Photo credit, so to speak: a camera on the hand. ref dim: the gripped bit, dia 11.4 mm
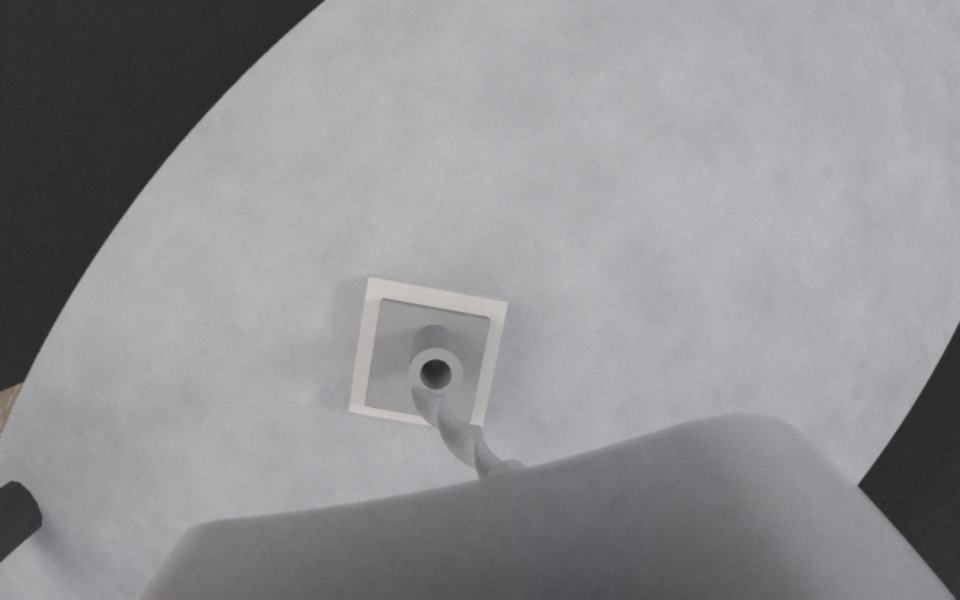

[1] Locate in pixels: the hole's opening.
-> (435, 374)

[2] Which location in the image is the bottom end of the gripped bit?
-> (424, 395)

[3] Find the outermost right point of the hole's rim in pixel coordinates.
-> (451, 374)

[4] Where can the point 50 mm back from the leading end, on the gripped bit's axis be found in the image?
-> (480, 453)

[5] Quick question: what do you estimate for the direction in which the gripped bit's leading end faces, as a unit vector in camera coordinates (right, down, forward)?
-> [-0.40, -0.13, 0.91]

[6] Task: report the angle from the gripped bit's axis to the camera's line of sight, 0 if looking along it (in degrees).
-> 25 deg

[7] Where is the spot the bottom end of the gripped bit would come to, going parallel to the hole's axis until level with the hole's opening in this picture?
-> (424, 380)

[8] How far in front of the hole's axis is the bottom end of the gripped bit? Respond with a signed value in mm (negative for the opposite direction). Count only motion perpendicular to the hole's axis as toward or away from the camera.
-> -2

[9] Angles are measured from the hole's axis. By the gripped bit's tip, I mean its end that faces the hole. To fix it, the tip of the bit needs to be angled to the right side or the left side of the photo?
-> It needs to be angled to the right side.

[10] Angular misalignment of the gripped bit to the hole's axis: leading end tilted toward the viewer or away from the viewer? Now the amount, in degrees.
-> toward, 2 deg

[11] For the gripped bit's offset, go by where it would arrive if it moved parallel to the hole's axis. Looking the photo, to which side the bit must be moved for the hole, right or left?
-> Right

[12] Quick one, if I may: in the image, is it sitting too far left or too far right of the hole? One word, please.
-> left

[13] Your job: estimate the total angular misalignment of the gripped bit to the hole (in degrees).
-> 17 deg
